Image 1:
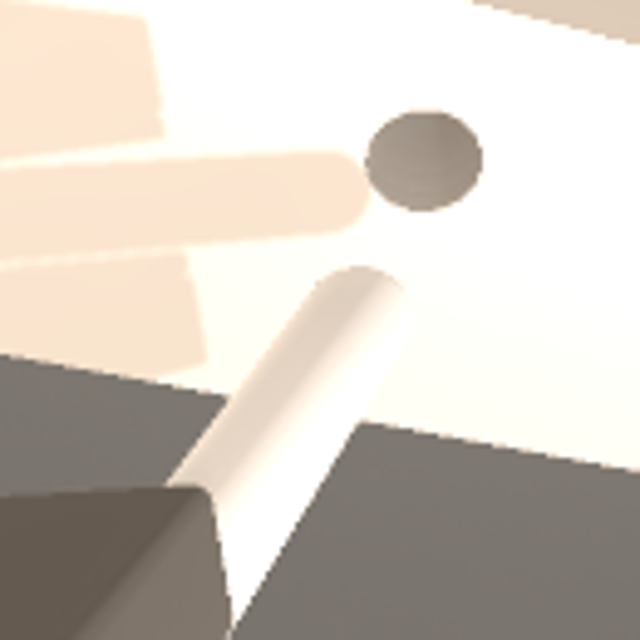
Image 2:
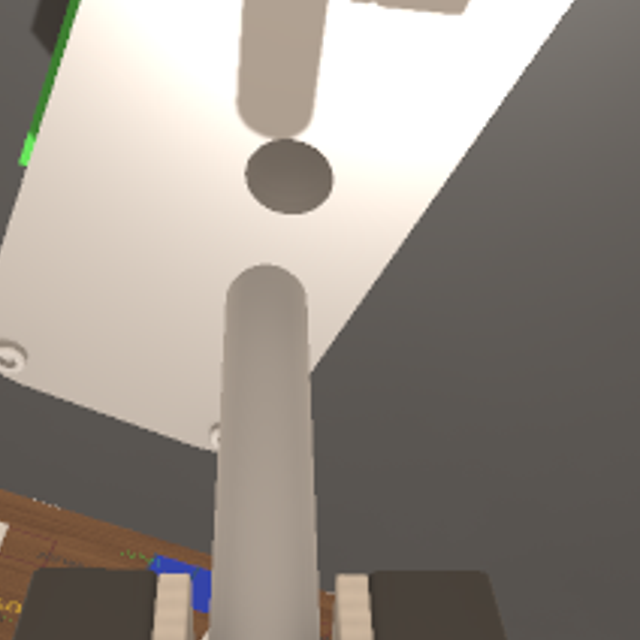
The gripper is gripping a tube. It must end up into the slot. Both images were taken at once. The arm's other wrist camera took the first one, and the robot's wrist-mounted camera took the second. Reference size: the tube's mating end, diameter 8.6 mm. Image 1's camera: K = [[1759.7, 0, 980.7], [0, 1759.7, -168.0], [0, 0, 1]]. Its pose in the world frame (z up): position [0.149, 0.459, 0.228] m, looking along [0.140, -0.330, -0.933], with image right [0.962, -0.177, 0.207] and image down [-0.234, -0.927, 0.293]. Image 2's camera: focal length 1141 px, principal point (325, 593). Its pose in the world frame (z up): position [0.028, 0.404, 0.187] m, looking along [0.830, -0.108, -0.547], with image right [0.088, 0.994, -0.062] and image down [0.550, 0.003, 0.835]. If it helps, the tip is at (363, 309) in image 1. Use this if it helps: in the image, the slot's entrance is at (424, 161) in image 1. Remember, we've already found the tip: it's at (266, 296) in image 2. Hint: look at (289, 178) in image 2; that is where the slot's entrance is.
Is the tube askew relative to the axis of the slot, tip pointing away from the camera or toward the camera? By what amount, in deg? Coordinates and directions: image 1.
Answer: Away, 1 degree
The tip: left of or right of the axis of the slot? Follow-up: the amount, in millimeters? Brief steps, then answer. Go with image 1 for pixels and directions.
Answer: Tip at (363, 309), slot at (424, 161)
Gap along the axis ≈ 23.8 mm
Pushed straight in, it lands at (394, 171)
Its miss has a component of 27.9 px left
Scale that way ≈ 11.04 px/mm
Offset = 27.9 / 11.04 = 2.5 mm
Answer: Left, 2.5 mm
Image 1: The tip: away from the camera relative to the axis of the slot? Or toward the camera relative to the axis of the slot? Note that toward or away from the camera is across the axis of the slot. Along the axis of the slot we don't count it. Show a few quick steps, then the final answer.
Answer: Image 1: tip at (363, 309), slot at (424, 161)
Image 2: tip at (266, 296), slot at (289, 178)
Let g be the gap along the axis, d the offset away from image 1's camera, and s the offset to the right in image 1
s ≈ -2.5 mm
In image 1 it looks 12.3 mm out along the axis: 0.46 g + 0.89 d + 0.01 s = 12.3
In image 2 it looks 12.2 mm out along the axis: 0.6 g - 0.18 d + 0.78 s = 12.2
Solving: g = 24.0 mm, d = 1.4 mm
Answer: Away
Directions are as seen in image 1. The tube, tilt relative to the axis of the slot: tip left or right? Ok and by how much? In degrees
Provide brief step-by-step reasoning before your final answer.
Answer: Tip at (363, 309)
20 mm back along its center line: (269, 448)
If it were straight, that would be at (329, 463)
The difference has a component of 62.0 px left
At about 14.88 px/mm, that's 62.0 / 14.88 = 4.2 mm
Its tail end leans asin(4.2 / 20) = 12° that way, so its tip points right
Answer: Right, 12 degrees
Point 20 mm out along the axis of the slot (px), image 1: (403, 272)
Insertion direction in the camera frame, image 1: [-0.21, -0.29, 0.93]
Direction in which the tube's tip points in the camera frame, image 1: [-0.01, -0.23, 0.97]
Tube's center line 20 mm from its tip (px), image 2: (265, 410)
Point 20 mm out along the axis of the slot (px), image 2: (275, 293)
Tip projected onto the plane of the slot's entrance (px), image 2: (284, 157)
